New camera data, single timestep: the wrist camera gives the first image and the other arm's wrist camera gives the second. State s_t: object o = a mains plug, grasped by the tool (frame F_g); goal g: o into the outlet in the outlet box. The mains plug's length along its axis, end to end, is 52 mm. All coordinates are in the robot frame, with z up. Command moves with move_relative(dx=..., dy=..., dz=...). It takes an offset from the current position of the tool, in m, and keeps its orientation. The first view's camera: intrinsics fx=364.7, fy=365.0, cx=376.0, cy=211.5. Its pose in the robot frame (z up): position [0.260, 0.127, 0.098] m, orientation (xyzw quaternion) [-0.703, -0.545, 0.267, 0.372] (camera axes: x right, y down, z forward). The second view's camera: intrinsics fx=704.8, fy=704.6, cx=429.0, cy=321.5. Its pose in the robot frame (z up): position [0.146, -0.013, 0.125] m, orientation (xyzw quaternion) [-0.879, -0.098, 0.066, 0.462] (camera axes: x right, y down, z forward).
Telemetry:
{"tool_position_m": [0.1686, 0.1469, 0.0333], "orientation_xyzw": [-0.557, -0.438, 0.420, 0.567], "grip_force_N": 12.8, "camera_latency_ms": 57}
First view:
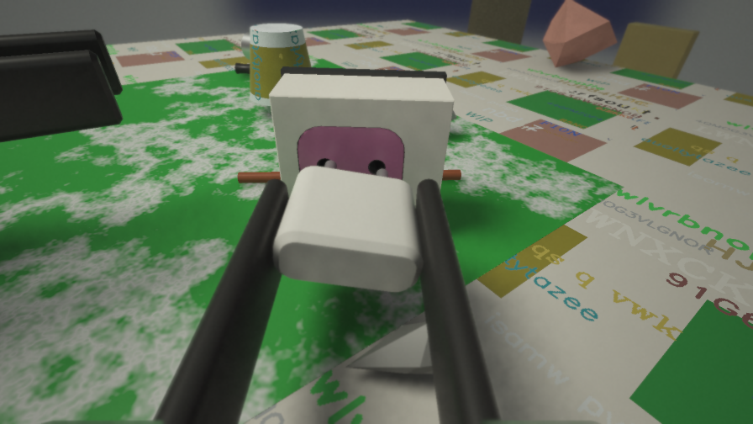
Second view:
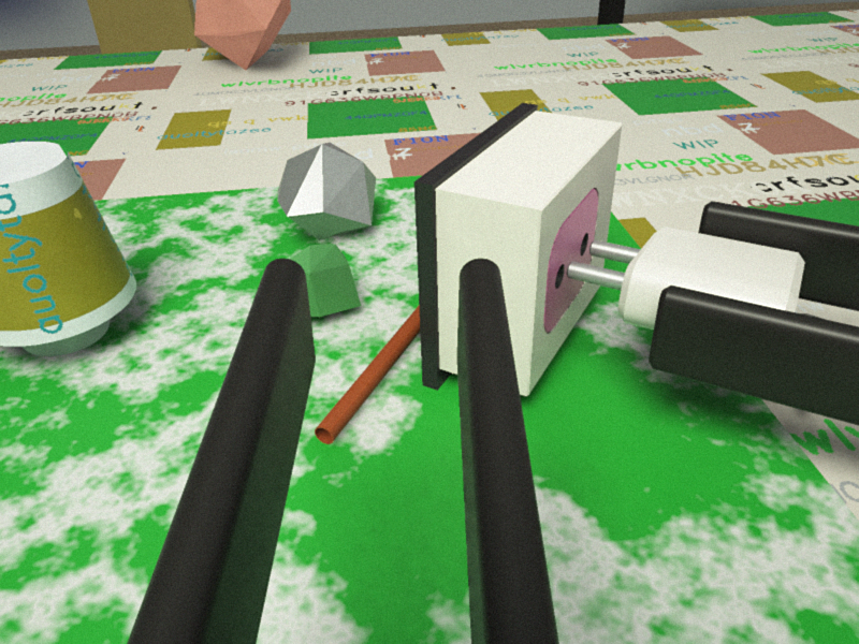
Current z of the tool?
0.0333 m
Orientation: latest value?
[-0.557, -0.438, 0.420, 0.567]
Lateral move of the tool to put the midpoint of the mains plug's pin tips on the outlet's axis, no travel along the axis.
move_relative(dx=-0.0006, dy=-0.0021, dz=0.0001)
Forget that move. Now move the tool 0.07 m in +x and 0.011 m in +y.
move_relative(dx=0.0700, dy=0.0110, dz=0.0000)
